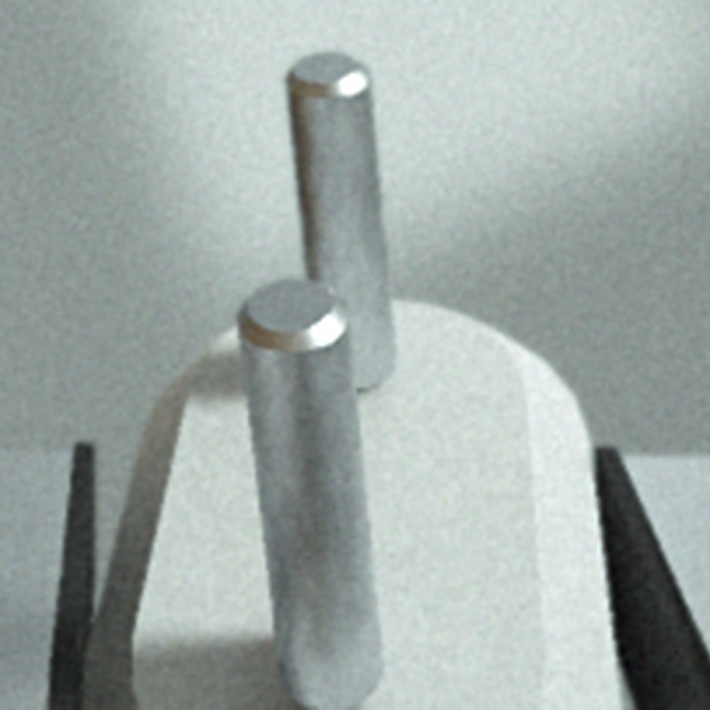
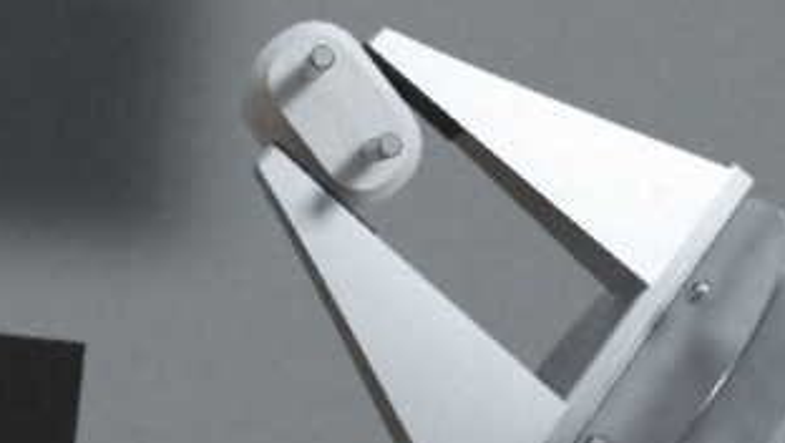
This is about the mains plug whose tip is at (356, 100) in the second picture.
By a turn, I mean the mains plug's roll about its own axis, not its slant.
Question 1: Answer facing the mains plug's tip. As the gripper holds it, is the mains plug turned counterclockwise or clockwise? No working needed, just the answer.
Clockwise

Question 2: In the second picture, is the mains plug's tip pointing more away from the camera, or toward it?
Toward

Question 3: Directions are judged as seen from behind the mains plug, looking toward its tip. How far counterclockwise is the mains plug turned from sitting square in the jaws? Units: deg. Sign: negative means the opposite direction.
9.2

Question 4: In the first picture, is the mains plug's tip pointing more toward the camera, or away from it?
Toward
